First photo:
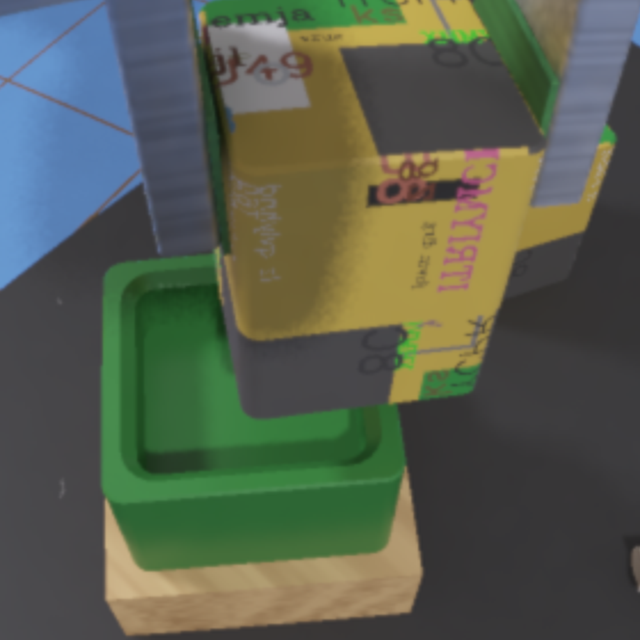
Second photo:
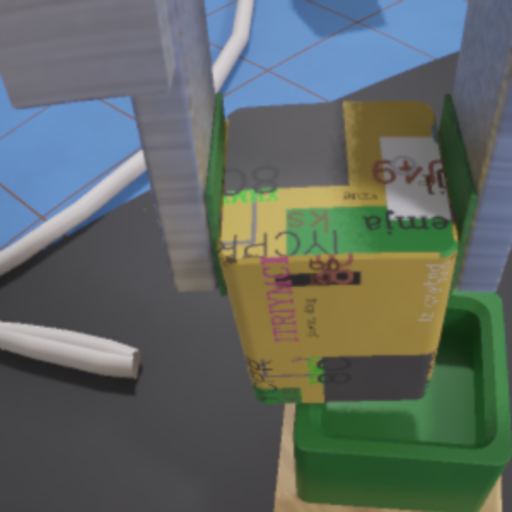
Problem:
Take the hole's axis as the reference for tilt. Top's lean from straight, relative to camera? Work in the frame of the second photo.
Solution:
4° toward the camera.
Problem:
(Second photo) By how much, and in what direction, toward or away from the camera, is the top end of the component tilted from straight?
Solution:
4° toward the camera
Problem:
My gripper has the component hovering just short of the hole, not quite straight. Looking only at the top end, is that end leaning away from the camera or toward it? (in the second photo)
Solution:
Toward the camera.
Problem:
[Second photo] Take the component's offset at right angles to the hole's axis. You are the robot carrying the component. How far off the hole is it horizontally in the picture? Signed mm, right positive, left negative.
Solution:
-13.6 mm
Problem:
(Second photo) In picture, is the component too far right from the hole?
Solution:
No
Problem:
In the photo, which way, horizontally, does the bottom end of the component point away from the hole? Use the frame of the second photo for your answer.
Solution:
Right
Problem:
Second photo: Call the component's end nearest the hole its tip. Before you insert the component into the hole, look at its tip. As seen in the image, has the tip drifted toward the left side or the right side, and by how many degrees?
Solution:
The right side, 2 degrees
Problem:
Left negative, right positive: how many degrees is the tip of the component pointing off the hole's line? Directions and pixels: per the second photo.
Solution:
2°
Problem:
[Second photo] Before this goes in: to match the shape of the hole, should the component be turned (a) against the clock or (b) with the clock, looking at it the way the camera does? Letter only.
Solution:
b
